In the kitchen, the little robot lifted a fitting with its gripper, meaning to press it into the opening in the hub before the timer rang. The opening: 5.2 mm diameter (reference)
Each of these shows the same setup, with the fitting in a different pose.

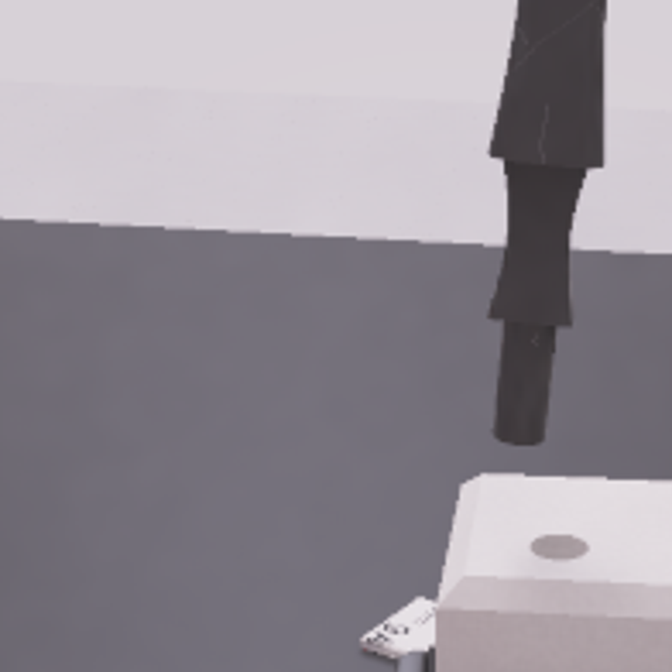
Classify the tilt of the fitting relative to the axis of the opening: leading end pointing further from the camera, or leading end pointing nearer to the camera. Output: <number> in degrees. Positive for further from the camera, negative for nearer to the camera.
-4.3
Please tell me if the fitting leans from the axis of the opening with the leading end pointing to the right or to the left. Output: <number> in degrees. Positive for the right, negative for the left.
-4.2
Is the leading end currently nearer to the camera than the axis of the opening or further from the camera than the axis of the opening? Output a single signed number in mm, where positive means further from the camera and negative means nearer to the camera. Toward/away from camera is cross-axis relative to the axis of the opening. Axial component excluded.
+1.7

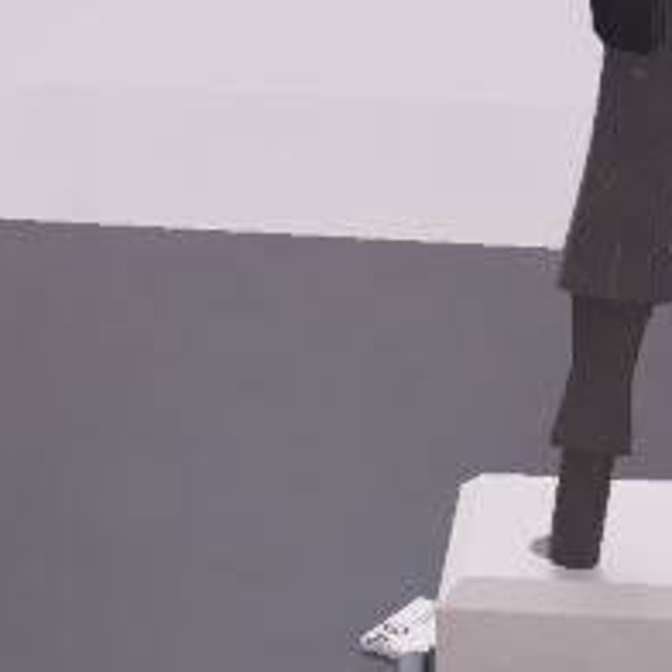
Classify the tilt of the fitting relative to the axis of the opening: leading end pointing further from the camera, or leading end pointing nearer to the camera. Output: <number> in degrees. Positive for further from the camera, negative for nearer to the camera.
-4.6
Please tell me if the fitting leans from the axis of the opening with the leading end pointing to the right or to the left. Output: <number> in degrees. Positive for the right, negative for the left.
-5.9
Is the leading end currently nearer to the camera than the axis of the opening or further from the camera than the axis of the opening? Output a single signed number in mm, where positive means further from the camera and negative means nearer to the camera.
-3.3

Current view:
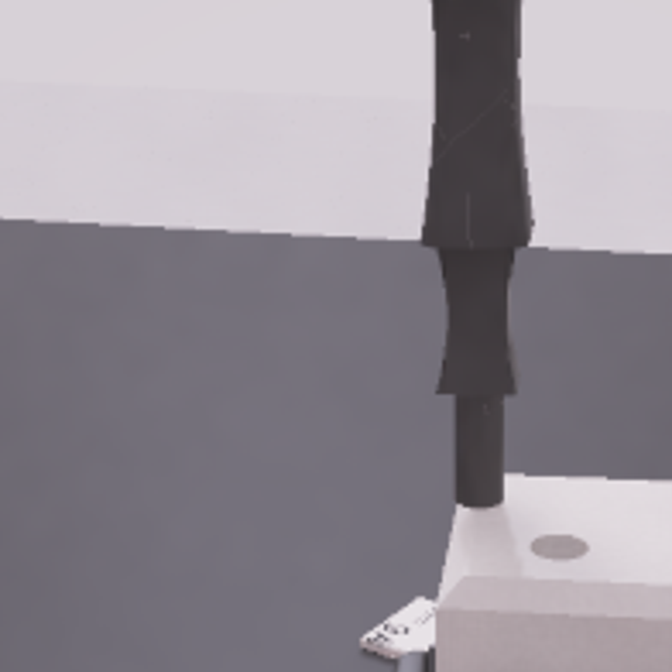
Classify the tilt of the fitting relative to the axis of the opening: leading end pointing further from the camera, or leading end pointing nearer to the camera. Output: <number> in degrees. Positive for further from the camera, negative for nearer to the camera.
-4.8
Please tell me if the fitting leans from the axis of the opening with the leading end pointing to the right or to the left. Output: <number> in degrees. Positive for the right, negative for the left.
+1.1
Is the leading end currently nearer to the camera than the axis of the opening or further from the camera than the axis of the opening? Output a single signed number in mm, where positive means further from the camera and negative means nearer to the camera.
+8.6

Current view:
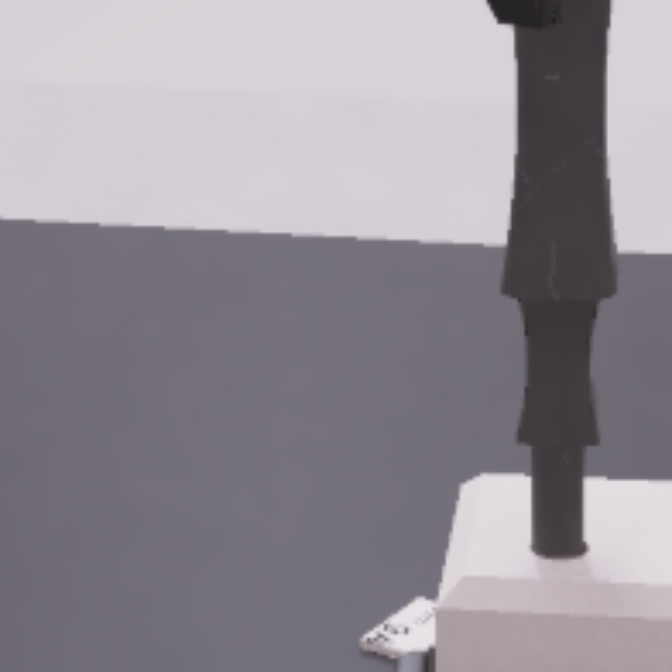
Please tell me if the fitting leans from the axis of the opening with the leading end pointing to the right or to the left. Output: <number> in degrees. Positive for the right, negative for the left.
+1.3
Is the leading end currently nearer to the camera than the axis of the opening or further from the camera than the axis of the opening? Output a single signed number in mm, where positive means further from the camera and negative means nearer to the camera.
-0.2

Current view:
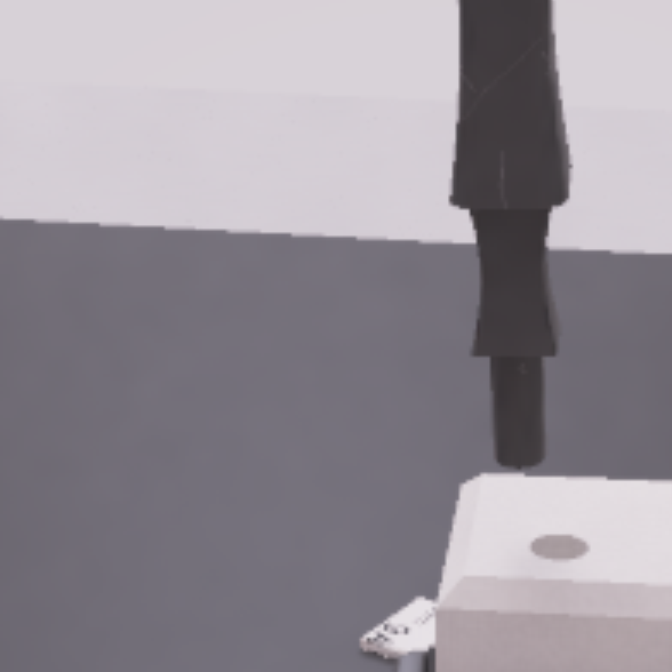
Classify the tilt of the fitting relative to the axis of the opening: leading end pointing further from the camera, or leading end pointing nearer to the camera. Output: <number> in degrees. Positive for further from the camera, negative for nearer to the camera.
+3.6
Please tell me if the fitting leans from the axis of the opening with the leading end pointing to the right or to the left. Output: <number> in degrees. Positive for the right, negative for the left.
+2.7
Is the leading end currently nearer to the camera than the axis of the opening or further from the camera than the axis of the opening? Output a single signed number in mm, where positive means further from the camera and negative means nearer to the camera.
+1.6

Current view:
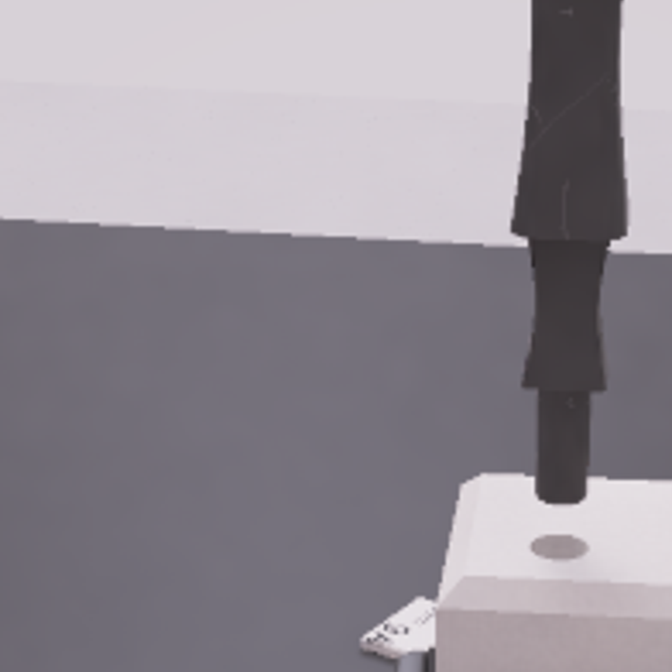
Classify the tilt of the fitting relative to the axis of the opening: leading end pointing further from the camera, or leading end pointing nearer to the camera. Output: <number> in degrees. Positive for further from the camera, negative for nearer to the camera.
0.0
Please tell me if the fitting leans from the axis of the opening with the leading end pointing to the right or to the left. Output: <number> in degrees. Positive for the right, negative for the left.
0.0
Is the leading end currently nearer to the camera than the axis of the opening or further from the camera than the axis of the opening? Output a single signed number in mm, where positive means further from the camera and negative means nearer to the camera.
0.0

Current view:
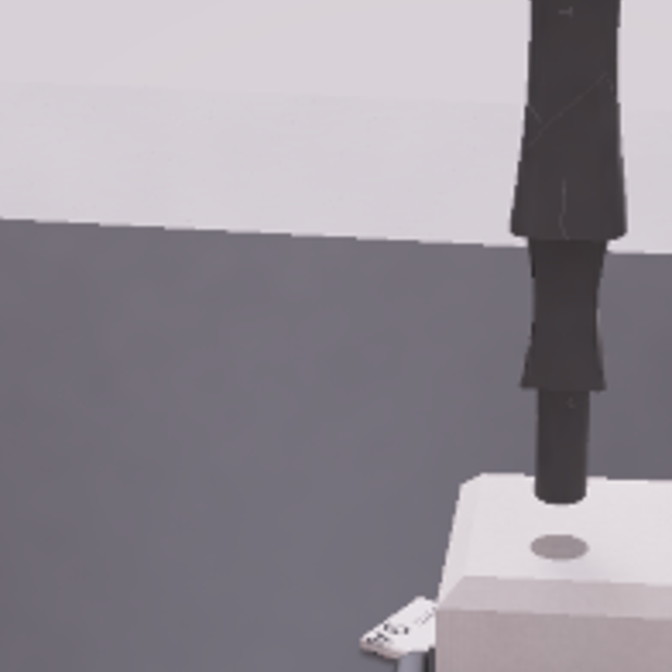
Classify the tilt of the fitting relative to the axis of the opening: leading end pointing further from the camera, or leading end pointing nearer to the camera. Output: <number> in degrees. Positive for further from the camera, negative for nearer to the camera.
+0.1
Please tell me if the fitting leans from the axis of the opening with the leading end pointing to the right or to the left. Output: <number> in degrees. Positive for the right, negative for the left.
+0.1

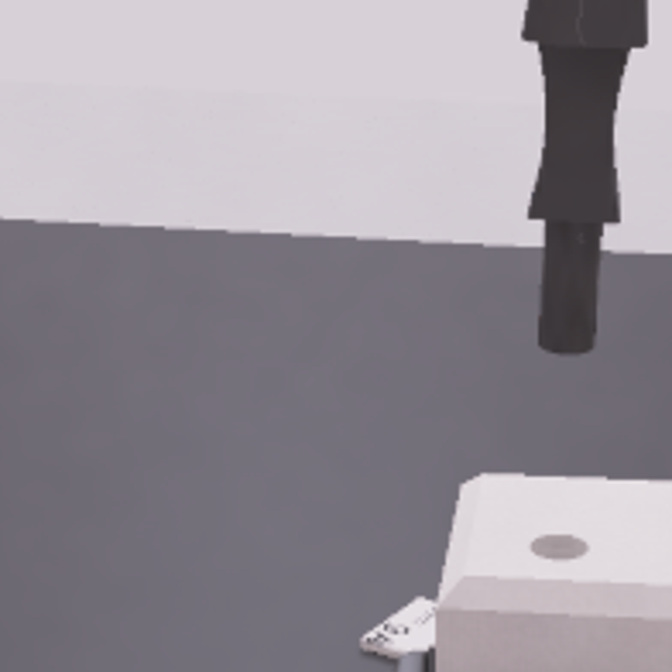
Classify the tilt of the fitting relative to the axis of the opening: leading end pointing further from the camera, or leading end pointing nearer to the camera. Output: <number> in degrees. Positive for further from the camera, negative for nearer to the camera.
-1.4
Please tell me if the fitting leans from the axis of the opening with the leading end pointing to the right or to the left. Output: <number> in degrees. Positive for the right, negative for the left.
-1.6
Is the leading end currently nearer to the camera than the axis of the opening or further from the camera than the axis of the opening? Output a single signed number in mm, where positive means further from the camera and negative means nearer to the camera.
-6.0
